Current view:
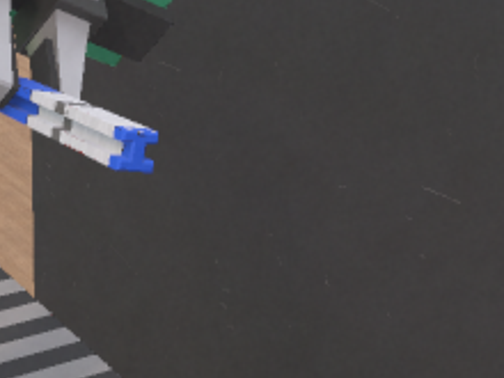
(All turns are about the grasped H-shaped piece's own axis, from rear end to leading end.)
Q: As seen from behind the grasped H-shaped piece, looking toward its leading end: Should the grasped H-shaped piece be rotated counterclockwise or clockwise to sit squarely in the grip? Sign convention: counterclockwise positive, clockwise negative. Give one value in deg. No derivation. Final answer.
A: +14
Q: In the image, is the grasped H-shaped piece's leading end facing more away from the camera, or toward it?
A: Toward
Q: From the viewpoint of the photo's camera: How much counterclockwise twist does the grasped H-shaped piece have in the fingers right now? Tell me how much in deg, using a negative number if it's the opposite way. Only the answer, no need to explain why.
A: +14
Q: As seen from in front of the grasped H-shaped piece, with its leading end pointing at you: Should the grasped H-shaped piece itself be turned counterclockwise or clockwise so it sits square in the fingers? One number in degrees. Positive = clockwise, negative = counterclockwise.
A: +14
